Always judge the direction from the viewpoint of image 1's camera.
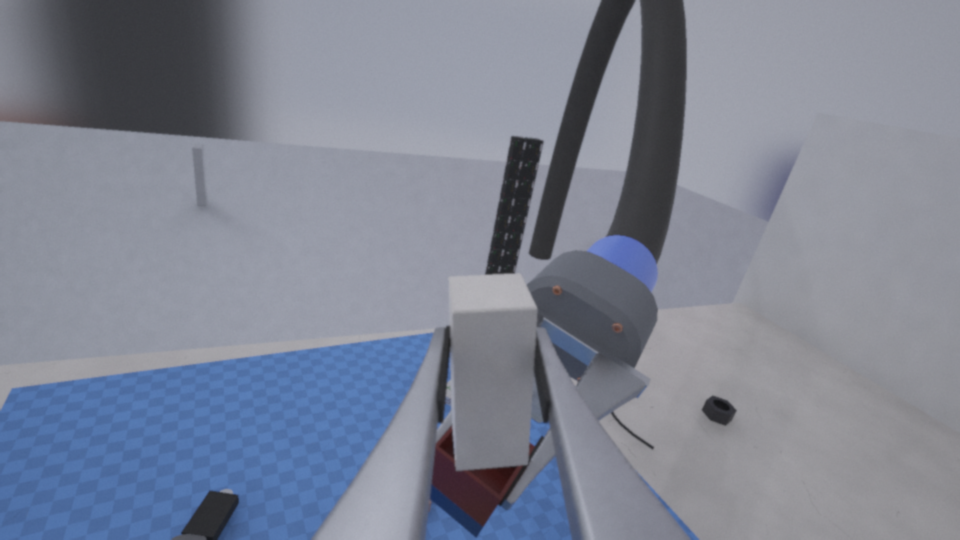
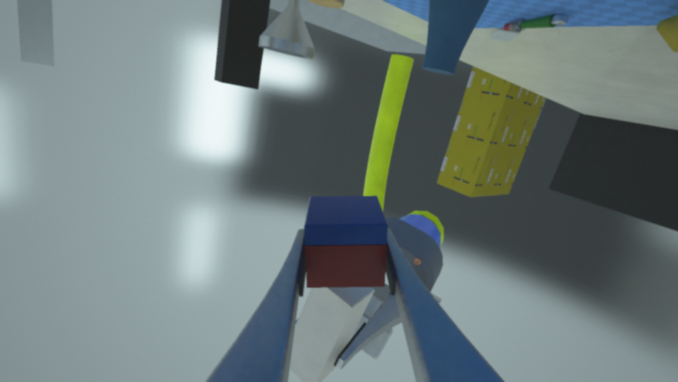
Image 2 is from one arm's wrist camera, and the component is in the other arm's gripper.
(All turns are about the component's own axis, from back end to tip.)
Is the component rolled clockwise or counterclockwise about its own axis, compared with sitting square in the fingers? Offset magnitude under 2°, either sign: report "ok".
counterclockwise
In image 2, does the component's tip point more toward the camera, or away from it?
toward
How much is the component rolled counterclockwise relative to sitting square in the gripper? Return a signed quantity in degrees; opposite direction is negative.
6
